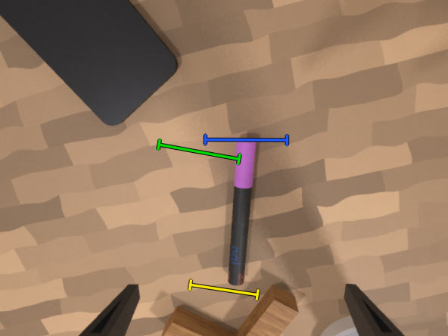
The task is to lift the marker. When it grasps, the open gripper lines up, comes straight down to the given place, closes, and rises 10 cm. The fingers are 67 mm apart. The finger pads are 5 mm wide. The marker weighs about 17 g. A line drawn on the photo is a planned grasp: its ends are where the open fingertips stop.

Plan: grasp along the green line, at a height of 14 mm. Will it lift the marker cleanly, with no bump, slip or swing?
No.
